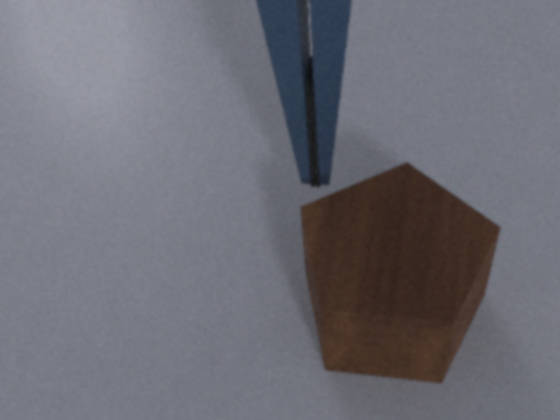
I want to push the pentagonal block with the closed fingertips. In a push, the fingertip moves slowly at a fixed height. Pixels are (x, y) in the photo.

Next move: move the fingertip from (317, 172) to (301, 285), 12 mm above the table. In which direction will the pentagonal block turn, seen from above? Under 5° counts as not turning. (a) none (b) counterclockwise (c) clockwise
b
